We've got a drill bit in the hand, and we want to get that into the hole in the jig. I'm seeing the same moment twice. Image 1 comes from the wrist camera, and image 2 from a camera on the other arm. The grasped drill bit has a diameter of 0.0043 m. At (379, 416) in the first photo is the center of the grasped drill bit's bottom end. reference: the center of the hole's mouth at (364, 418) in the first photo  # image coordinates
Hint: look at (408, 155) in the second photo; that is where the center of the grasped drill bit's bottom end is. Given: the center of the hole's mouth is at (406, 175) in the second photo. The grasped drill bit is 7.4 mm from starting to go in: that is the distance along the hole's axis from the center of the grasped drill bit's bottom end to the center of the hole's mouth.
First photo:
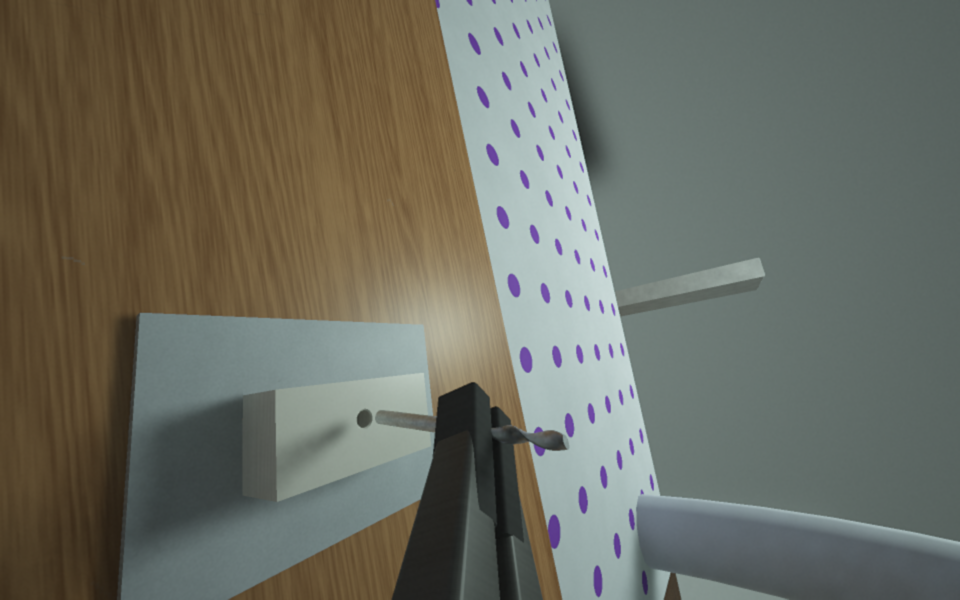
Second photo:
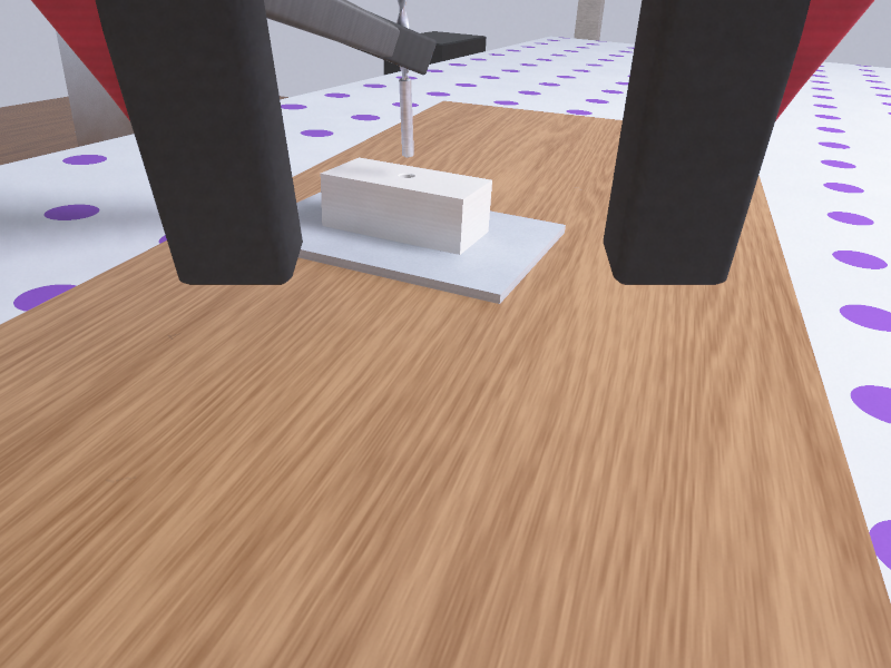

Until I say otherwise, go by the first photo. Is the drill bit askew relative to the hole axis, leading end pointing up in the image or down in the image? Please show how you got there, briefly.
Leading end at (379, 416)
50 mm back along its center line: (519, 435)
If it were straight, that would be at (516, 407)
The difference has a component of 28.0 px down in the image
At about 4.53 px/mm, that's 28.0 / 4.53 = 6.2 mm
Its tail end leans asin(6.2 / 50) = 7° that way, so its leading end points up in the image
Final answer: Up
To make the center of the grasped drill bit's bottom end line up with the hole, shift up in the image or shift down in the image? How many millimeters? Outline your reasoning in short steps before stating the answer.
Leading end at (379, 416), hole at (364, 418)
Gap along the axis ≈ 7.4 mm
Pushed straight in, it lands at (365, 417)
Its miss has a component of 1.2 px up in the image
Scale that way ≈ 3.23 px/mm
Offset = 1.2 / 3.23 = 0.4 mm
Final answer: Down, 0.4 mm
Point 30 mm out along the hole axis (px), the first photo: (431, 414)
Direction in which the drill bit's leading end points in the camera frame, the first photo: [-0.81, 0.11, 0.58]
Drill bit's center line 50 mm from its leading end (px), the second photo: (402, 8)
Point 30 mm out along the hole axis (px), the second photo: (408, 91)
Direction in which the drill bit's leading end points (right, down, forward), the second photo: [0.00, 0.83, 0.56]
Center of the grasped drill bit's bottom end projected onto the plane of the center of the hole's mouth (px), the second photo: (407, 175)
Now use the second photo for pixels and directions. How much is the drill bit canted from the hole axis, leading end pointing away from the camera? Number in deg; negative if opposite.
6
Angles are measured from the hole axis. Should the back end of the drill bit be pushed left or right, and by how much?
Right, 3°
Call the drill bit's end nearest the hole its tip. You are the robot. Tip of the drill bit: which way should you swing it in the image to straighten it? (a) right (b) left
b
